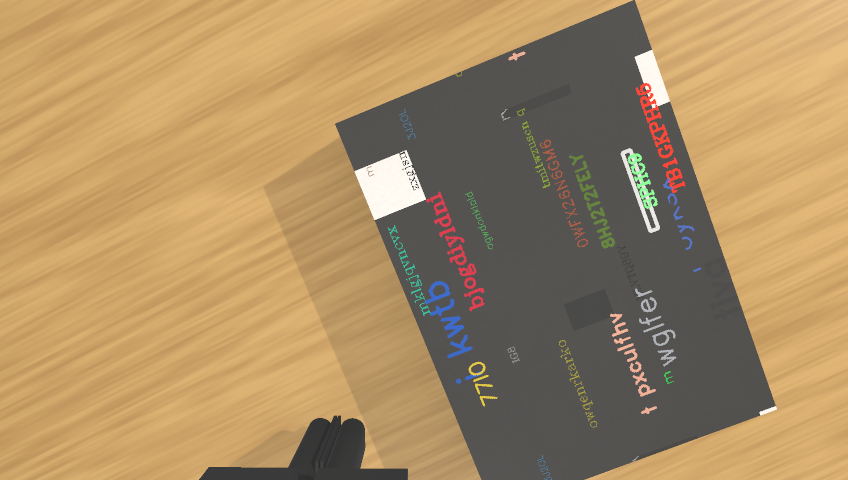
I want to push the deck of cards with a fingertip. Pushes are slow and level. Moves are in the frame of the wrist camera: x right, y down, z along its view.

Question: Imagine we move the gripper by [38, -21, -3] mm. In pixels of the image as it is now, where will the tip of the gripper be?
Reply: [503, 347]

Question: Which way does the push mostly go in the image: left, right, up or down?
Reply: right

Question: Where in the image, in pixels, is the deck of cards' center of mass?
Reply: [551, 263]

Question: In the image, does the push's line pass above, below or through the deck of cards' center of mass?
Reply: Below it

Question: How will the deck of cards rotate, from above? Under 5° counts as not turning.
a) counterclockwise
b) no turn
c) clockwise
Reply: a
